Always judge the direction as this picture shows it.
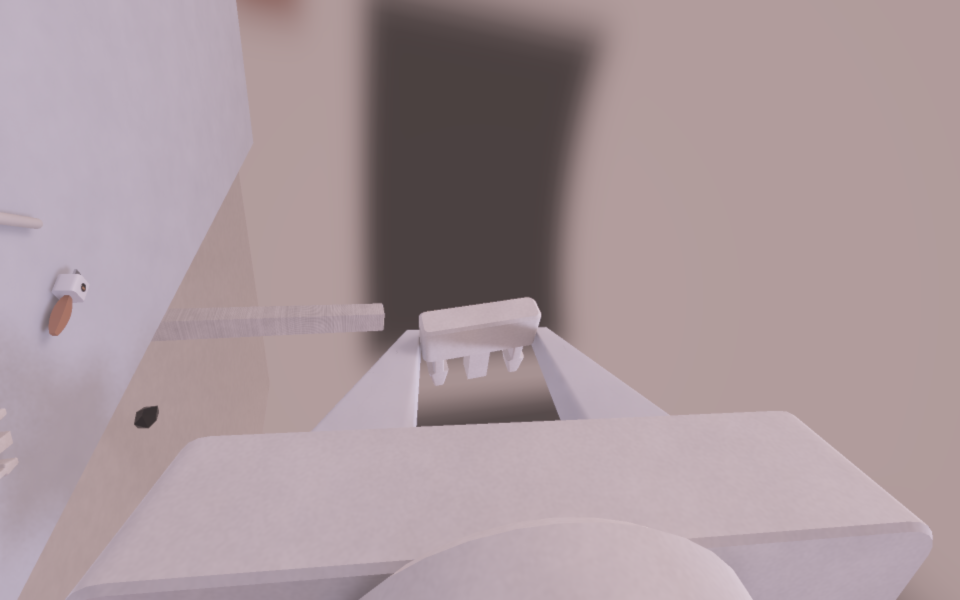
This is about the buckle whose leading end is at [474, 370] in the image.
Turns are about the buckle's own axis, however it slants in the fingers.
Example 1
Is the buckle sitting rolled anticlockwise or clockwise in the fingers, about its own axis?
Anticlockwise
